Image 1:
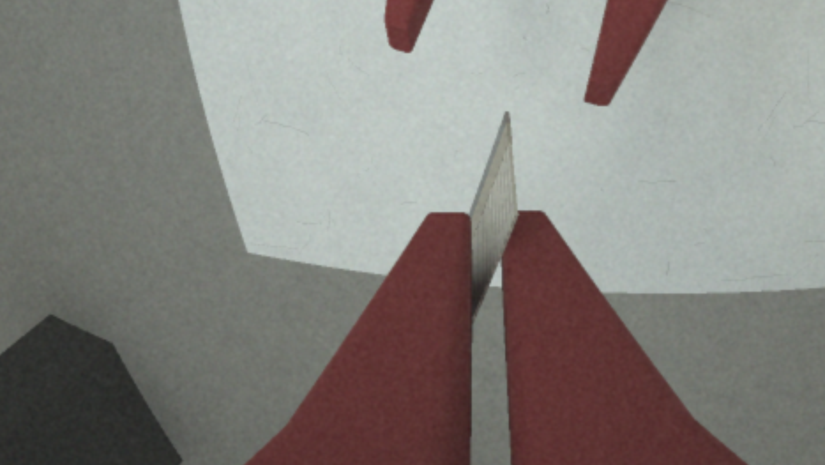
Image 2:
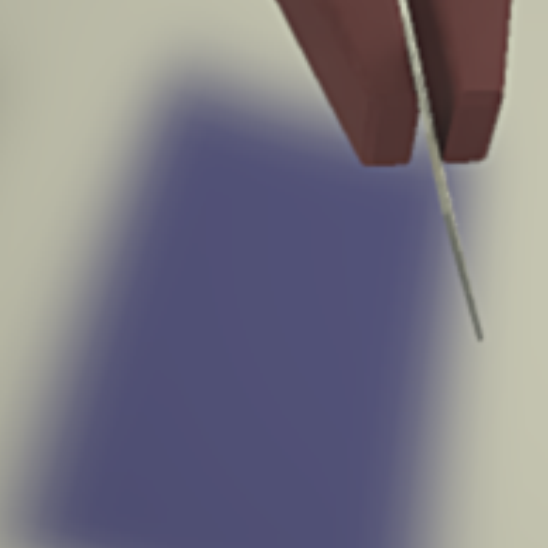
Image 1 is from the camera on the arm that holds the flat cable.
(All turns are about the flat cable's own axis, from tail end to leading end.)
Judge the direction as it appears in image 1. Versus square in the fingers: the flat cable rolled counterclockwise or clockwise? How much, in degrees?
18° clockwise

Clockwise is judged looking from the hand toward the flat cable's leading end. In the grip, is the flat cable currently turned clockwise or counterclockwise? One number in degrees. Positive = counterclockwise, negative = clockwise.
-18

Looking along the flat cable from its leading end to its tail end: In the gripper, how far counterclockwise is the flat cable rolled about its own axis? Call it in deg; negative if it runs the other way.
18

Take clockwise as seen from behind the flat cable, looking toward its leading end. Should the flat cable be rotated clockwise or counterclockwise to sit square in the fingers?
Counterclockwise
